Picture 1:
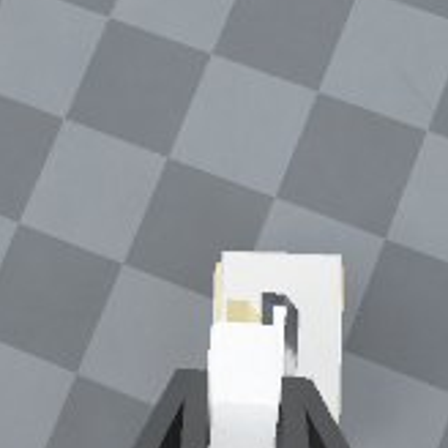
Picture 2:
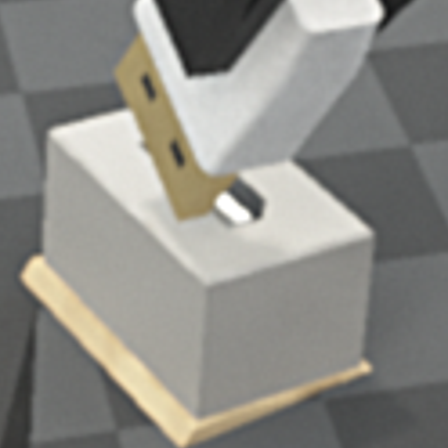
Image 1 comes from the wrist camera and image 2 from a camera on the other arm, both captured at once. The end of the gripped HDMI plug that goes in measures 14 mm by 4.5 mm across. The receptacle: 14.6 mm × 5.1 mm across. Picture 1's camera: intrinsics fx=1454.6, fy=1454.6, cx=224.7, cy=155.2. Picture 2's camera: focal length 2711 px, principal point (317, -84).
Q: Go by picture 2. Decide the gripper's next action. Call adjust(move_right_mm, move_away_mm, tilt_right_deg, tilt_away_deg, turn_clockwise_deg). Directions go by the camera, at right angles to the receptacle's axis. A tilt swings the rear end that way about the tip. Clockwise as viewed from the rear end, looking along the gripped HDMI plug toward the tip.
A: adjust(3.4, 3.6, -19, 25, -2)
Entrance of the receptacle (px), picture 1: (278, 348)
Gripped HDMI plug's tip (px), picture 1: (240, 350)
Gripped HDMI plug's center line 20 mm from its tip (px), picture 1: (240, 424)
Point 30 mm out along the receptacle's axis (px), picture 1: (277, 317)
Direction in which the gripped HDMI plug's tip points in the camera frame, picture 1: [0.01, -0.29, 0.96]
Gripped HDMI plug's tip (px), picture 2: (168, 143)
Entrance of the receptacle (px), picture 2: (208, 178)
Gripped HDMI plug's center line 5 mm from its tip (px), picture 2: (191, 111)
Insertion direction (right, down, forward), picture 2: [-0.08, 0.89, 0.44]
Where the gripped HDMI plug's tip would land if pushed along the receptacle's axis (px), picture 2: (164, 198)
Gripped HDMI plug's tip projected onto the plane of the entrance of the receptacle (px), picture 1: (241, 355)
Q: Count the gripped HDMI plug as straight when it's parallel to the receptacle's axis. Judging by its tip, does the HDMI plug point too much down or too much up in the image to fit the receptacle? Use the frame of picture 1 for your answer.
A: up
